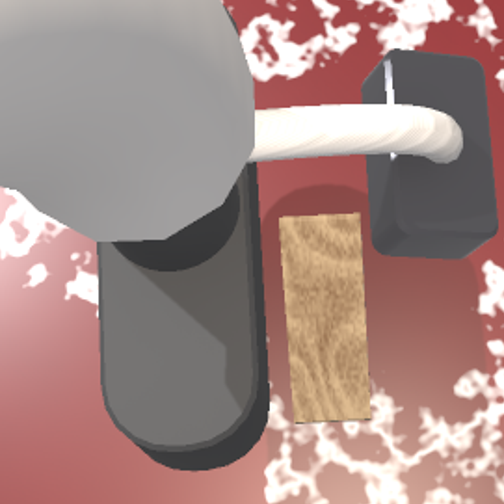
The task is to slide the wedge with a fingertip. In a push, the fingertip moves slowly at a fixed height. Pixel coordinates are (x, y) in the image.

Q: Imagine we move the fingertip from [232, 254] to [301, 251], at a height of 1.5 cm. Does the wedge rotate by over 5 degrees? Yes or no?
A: Yes
